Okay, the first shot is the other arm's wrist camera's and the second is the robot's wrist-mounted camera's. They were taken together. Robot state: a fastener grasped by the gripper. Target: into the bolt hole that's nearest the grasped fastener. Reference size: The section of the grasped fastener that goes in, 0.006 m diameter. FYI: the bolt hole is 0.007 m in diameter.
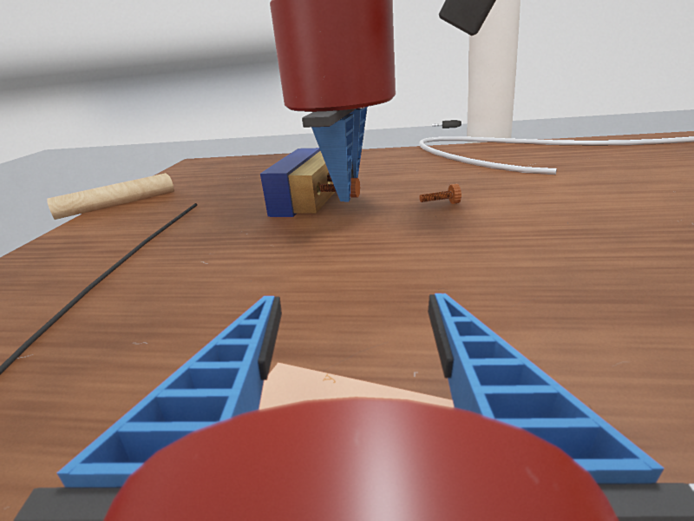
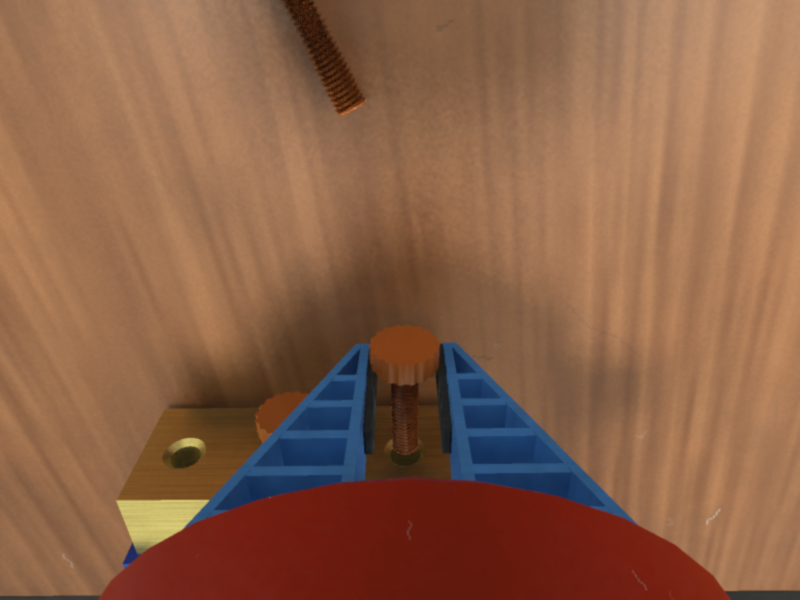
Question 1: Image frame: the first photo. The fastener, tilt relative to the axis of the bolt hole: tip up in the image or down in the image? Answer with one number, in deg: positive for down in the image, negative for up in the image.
0
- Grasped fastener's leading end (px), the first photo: [321, 187]
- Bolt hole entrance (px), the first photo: [318, 188]
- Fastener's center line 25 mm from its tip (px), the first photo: [353, 187]
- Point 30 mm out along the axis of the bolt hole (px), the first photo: [357, 188]
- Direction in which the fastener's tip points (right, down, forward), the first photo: [-0.96, -0.04, 0.28]
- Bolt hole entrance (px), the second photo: [405, 450]
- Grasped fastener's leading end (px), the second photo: [405, 445]
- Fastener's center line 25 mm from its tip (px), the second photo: [404, 358]
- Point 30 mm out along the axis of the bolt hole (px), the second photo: [403, 344]
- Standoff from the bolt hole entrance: 1.8 mm
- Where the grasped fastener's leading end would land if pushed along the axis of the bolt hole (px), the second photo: [405, 451]
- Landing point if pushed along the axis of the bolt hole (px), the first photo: [318, 187]
